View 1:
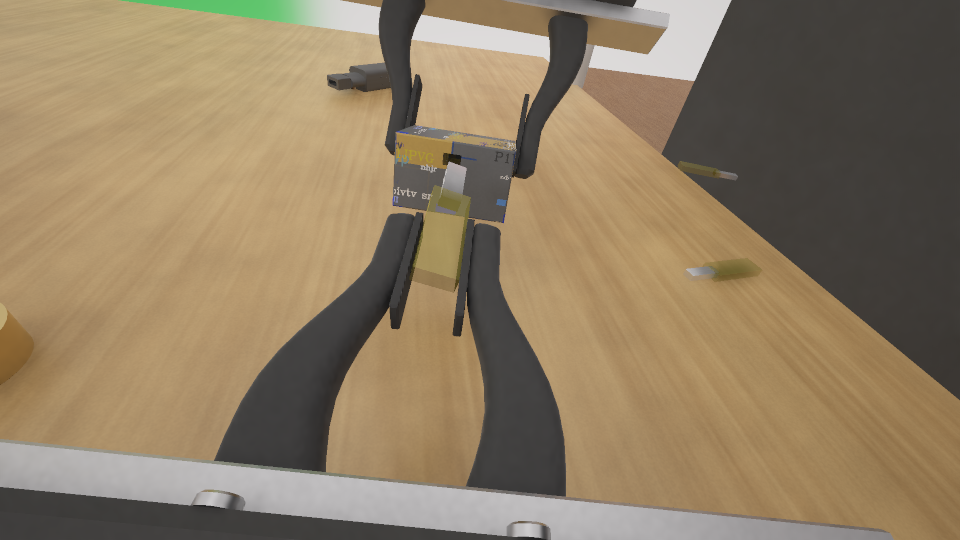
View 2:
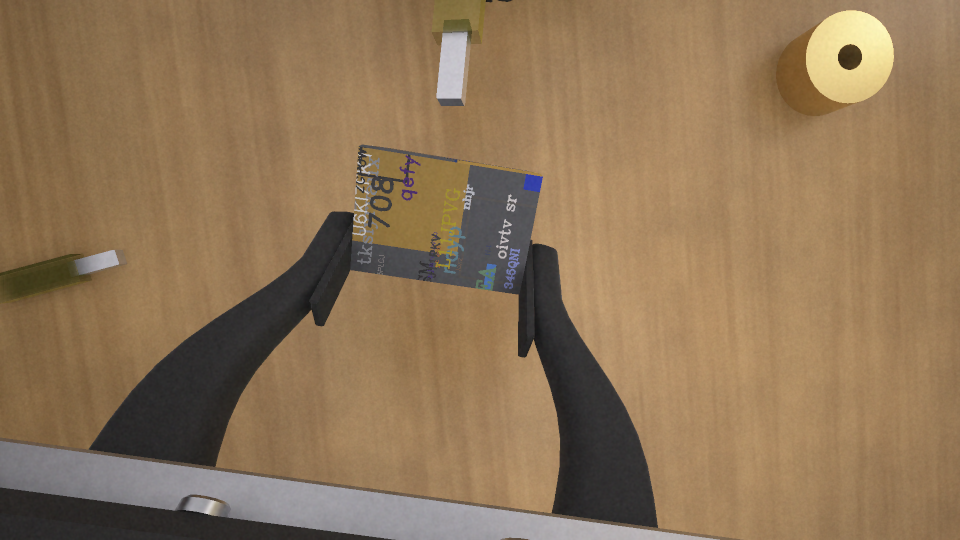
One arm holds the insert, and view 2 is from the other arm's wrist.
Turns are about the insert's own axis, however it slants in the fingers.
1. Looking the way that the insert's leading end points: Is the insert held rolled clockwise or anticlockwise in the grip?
Clockwise
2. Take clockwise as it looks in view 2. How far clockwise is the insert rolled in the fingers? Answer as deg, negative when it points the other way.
-14
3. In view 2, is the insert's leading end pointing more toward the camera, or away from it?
Toward
